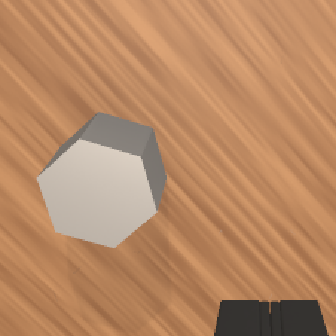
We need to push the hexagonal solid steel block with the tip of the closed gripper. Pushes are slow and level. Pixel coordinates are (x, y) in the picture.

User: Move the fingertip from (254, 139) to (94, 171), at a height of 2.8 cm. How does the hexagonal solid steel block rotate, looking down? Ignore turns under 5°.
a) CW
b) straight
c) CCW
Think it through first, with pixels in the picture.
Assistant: In the picture, it goes mostly left.
The center of mass is at (106, 177). Projected to the push's height, it's at (100, 189).
The push's line passes above the center of mass.
Pushing left, above the center of mass, turns it counterclockwise.
Answer: c
